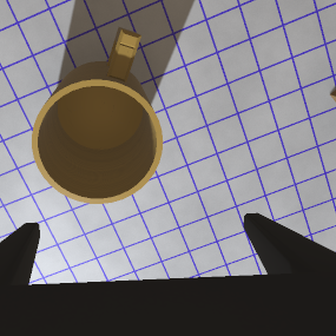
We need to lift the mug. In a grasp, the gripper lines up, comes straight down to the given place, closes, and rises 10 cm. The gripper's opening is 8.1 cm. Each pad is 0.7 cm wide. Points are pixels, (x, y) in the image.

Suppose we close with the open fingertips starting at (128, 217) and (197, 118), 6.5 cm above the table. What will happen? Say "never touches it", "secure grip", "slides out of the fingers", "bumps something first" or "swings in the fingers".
never touches it
